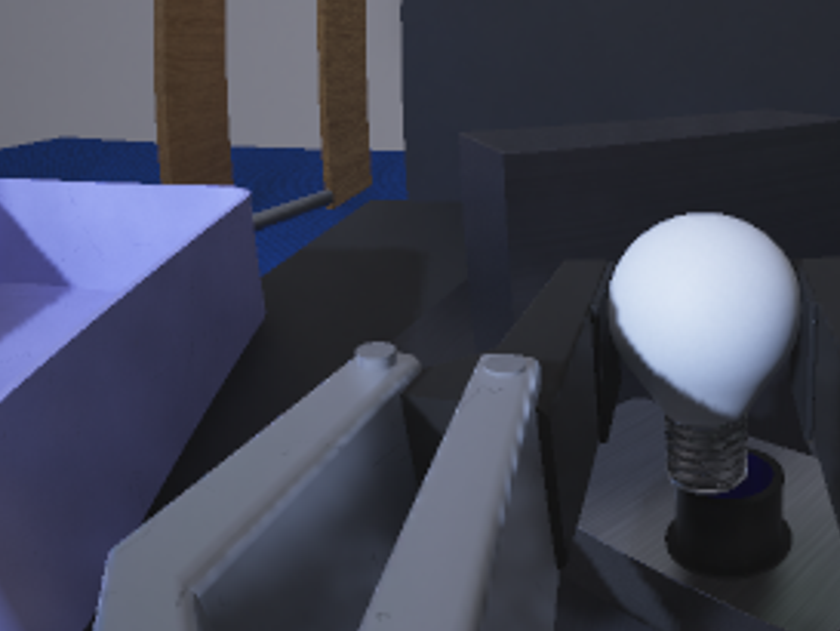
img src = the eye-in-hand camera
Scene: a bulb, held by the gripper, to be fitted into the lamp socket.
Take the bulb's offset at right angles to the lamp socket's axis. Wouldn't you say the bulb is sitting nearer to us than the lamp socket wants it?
Yes

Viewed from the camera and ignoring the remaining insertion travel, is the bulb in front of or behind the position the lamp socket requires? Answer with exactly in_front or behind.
in_front
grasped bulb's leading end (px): (707, 473)
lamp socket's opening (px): (728, 474)
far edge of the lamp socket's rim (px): (728, 451)
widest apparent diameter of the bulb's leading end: 79 px
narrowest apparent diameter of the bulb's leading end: 42 px
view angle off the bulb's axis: 55°
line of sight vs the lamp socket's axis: 55°
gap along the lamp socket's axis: 2.5 mm
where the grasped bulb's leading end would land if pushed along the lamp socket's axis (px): (707, 485)
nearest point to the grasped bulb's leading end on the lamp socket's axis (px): (729, 462)
